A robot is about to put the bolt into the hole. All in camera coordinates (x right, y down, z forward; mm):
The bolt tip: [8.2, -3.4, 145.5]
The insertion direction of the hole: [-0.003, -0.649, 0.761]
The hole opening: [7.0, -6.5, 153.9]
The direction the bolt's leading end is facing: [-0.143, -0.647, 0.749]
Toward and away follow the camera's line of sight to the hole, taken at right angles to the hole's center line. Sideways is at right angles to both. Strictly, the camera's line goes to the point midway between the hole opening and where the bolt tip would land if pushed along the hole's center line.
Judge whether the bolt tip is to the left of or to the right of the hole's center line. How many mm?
Right, 1.4 mm

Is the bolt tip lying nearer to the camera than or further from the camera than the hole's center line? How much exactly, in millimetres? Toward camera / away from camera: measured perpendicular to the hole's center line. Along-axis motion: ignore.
Nearer, 3.0 mm

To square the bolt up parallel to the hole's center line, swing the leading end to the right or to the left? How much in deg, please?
Right, 8.0°

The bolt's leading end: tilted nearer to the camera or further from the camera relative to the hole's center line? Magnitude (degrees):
Nearer, 1.0°
